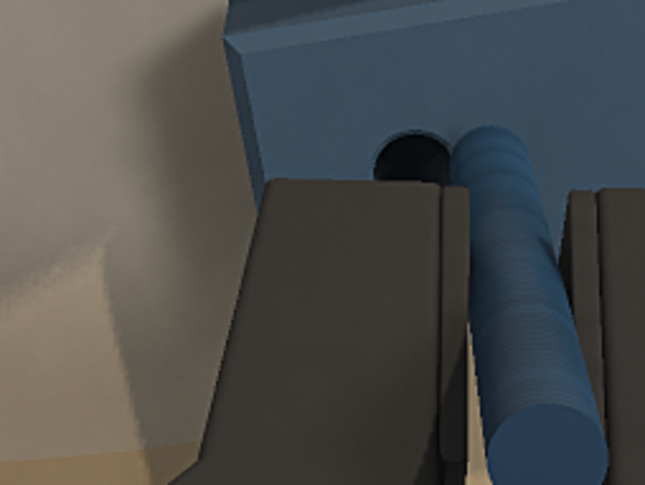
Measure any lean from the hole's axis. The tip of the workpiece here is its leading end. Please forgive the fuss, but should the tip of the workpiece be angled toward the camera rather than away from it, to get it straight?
Yes
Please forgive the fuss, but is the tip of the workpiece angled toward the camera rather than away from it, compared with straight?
No
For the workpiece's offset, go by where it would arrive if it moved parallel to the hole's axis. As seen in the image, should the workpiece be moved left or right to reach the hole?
Left
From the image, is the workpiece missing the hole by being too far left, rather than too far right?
No
